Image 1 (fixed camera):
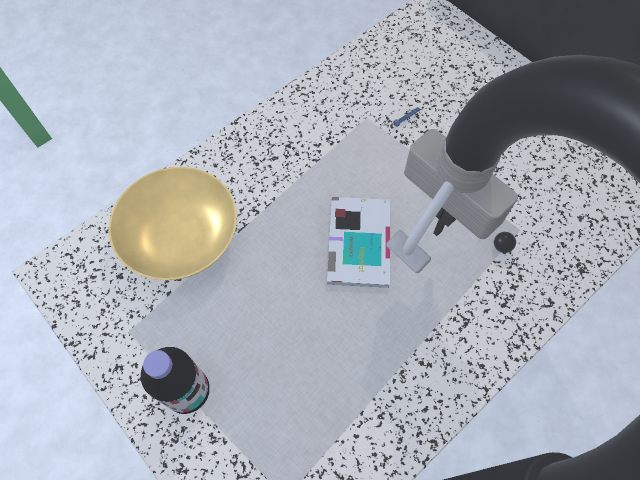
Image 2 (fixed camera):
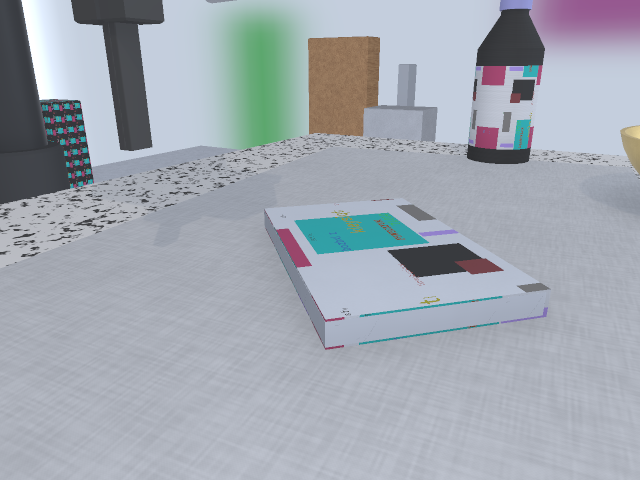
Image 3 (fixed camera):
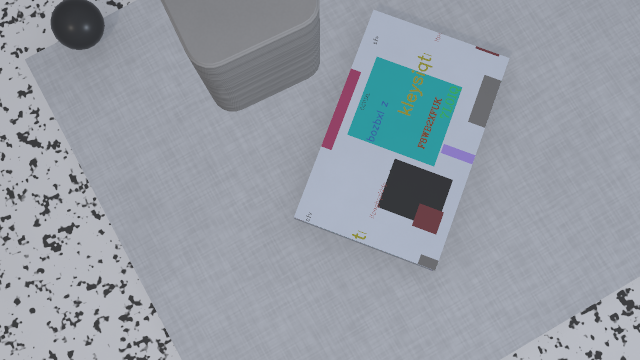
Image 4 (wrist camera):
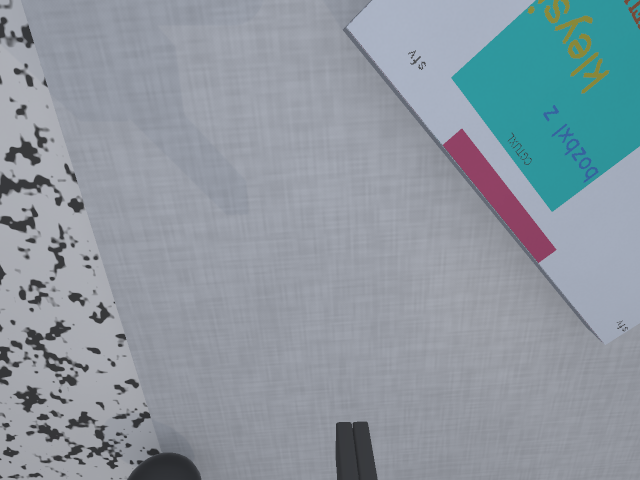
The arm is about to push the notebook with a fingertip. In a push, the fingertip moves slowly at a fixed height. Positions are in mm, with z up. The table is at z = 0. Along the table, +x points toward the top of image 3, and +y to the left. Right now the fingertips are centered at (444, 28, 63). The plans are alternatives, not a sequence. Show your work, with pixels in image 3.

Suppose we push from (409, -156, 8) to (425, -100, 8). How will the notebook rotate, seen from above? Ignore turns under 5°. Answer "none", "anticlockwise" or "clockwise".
Center of mass: (402, 138)
Path: (530, 120) to (442, 97)
Looking along the push, its line passes 33 mm right of the center of mass.
Pushing on the right turns it counterclockwise.
Answer: anticlockwise

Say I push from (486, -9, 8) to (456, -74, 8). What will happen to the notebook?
Center of mass: (402, 138)
Path: (302, 8) to (402, 51)
Looking along the push, its line passes 53 mm left of the center of mass.
Pushing on the left turns it clockwise.
Answer: It slides, and turns clockwise by about 15° (seen from above).
